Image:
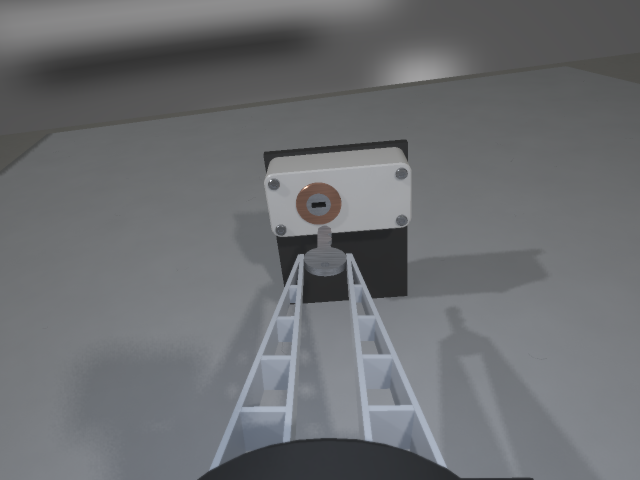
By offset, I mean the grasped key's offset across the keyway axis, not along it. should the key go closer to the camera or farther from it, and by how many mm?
closer to the camera, 7 mm

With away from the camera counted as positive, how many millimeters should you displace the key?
-7 mm

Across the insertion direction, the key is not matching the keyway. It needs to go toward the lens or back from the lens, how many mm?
Toward the lens, 7 mm.

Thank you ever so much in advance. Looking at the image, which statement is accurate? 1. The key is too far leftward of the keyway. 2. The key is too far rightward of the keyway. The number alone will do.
2

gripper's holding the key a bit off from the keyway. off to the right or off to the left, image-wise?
to the right

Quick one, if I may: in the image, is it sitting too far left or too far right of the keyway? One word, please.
right
